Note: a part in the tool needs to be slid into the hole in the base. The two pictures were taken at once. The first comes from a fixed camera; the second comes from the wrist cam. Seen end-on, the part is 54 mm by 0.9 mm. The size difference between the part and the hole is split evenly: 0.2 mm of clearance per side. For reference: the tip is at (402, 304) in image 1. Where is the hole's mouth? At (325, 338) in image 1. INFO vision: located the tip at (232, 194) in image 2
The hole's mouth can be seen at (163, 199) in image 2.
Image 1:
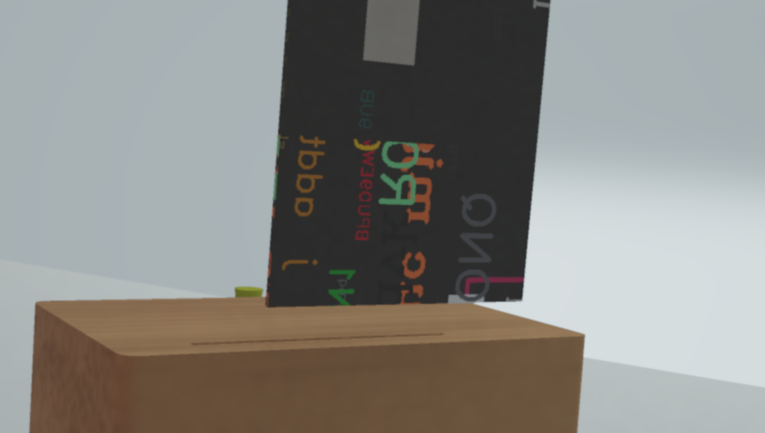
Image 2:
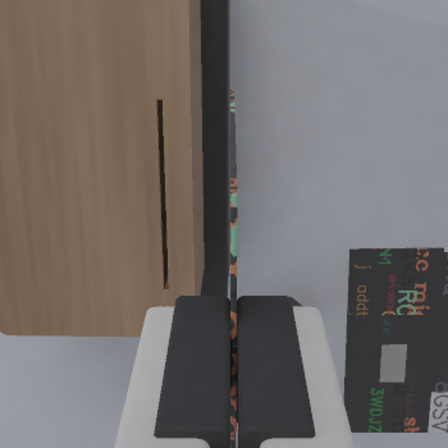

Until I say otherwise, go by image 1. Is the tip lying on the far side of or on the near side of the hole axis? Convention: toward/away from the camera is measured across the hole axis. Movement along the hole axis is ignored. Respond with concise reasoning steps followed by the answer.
Image 1: tip at (402, 304), hole at (325, 338)
Image 2: tip at (232, 194), hole at (163, 199)
Let g be the gap along the axis, d the offset away from image 1's camera, and s the offset to the right in image 1
s ≈ 13.9 mm
In image 1 it looks 6.9 mm out along the axis: 0.98 g + 0.18 d - 0.01 s = 6.9
In image 2 it looks 16.3 mm across the axis (right is positive): -0.98 d + 0.18 s = 16.3
Solving: g = 9.8 mm, d = -14.1 mm
=> near side
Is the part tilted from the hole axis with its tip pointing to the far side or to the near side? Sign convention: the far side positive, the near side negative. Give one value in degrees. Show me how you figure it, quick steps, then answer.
Tip at (402, 304)
50 mm back along its center line: (426, 23)
If it were straight, that would be at (421, 23)
The difference has a component of 0.6 px to the near side
At about 0.61 px/mm, that's 0.6 / 0.61 = 1.0 mm
Its rear end leans asin(1.0 / 50) = 1° that way, so its tip points to the far side
=> 1
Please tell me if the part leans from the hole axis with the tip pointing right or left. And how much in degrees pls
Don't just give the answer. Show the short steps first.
Tip at (402, 304)
50 mm back along its center line: (426, 23)
If it were straight, that would be at (421, 23)
The difference has a component of 3.8 px right
At about 5.68 px/mm, that's 3.8 / 5.68 = 0.7 mm
Its rear end leans asin(0.7 / 50) = 1° that way, so its tip points left
=> 1 deg left
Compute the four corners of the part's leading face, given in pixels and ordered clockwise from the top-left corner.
(272, 306), (513, 301), (516, 302), (274, 307)
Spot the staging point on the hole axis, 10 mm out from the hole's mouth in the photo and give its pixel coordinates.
(328, 287)
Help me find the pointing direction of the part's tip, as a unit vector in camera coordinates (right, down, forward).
[-0.08, 0.99, 0.09]
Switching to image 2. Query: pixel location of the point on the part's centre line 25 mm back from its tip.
(232, 227)
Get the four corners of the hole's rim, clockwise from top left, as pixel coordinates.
(157, 103), (162, 103), (168, 286), (163, 286)
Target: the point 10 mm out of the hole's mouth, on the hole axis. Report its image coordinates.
(158, 211)
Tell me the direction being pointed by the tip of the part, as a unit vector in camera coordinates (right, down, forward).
[0.00, -0.36, 0.93]
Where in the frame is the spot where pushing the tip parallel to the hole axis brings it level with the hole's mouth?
(233, 183)
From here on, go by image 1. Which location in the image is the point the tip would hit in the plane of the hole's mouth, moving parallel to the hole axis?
(398, 357)
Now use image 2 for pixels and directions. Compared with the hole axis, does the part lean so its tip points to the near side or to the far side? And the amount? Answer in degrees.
0 deg
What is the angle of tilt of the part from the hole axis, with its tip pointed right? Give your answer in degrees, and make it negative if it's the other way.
-1
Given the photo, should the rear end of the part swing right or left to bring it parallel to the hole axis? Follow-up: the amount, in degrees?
1 deg left
